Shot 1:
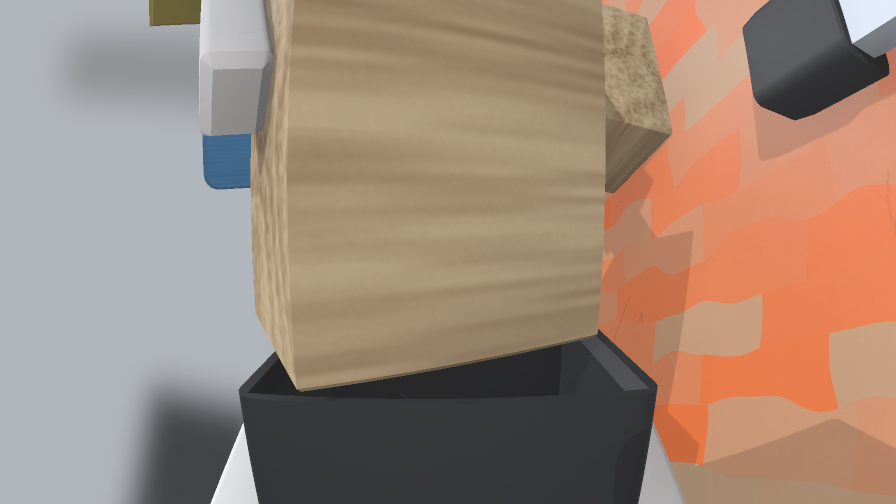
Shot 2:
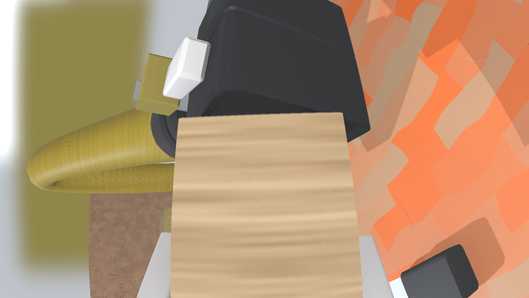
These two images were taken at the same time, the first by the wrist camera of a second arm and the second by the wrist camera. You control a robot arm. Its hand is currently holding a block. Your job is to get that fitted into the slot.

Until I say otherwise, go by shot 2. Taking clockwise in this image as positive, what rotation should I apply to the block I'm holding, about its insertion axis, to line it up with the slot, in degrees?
+28.1°
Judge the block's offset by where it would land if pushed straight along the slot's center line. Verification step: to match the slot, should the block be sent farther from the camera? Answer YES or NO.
YES
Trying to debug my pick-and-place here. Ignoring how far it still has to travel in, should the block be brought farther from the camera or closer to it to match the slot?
Farther
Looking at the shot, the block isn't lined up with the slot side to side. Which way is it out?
Left
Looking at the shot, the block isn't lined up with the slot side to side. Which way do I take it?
Right
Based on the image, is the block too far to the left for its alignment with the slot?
Yes
